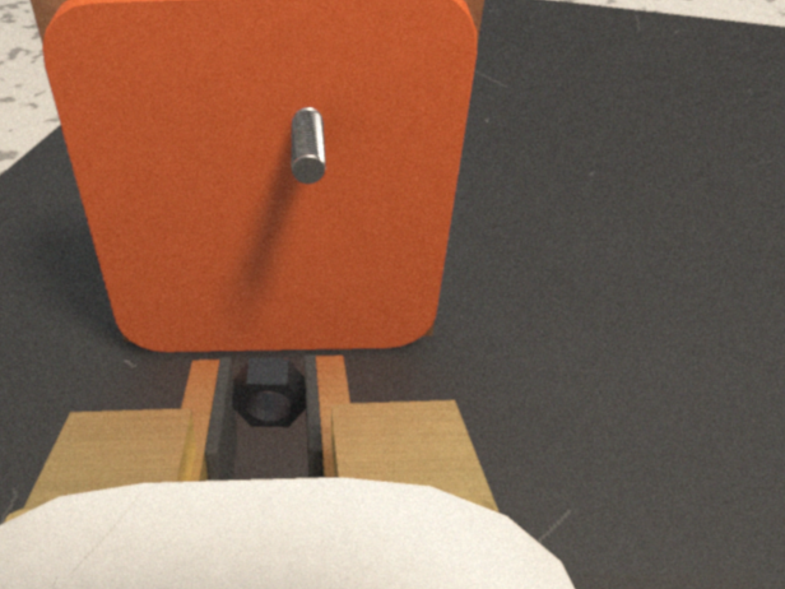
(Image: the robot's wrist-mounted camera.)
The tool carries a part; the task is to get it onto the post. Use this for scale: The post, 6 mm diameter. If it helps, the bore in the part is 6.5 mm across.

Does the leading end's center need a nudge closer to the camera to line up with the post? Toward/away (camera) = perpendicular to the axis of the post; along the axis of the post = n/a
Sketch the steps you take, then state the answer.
Leading end at (270, 379), post at (308, 170)
Gap along the axis ≈ 38.6 mm
Pushed straight on, it lands at (275, 220)
Its miss has a component of 49.6 px farther from the camera
Scale that way ≈ 4.77 px/mm
Offset = 49.6 / 4.77 = 10.4 mm
Final answer: Yes
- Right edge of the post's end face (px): (325, 170)
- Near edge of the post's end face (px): (308, 155)
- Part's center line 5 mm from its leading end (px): (268, 405)
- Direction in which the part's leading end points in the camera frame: [0.05, -0.73, 0.68]
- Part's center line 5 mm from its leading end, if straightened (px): (269, 405)
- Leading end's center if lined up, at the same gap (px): (312, 328)
